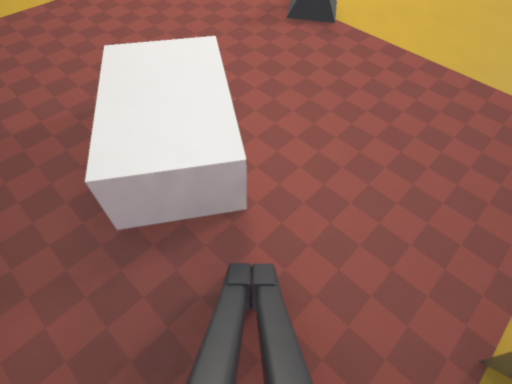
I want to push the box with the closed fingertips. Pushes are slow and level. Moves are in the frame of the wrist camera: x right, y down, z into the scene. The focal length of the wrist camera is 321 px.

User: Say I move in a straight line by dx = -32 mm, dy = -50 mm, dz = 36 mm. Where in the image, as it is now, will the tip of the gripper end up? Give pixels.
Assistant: (198, 176)

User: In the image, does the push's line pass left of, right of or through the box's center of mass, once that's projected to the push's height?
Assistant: Through it

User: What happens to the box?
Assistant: It slides along with almost no turn.
